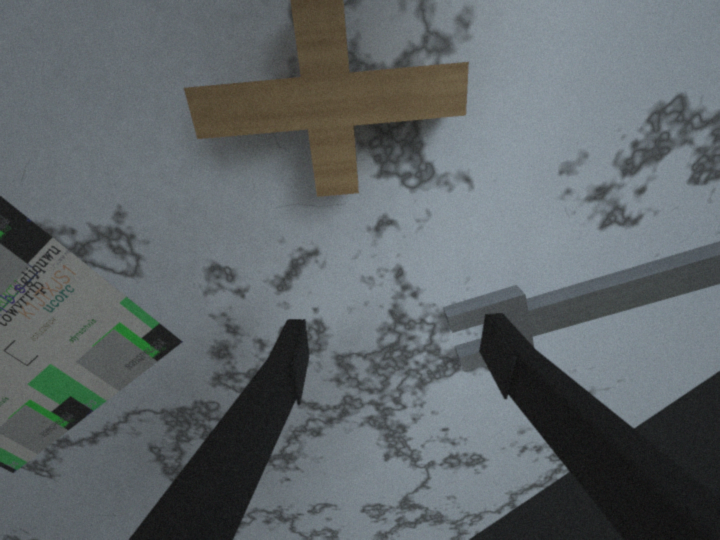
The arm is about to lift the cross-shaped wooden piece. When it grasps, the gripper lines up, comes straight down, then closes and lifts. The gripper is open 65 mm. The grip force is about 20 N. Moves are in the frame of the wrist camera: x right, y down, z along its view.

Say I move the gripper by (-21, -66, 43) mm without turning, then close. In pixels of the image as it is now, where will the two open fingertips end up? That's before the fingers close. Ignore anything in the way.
(279, 188) and (408, 184)

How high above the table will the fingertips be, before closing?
9 mm

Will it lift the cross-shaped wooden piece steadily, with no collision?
Yes

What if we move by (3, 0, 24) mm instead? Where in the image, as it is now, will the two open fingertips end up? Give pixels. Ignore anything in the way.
(322, 327) and (467, 322)

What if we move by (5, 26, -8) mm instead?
(318, 418) and (503, 412)

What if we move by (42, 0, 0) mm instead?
(421, 338) and (594, 333)

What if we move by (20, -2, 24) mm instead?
(361, 321) and (506, 317)

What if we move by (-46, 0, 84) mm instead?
(255, 310) and (359, 307)

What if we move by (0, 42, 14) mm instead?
(312, 433) and (469, 429)

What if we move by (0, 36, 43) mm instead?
(321, 392) and (450, 388)

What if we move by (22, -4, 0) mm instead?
(366, 328) and (540, 323)
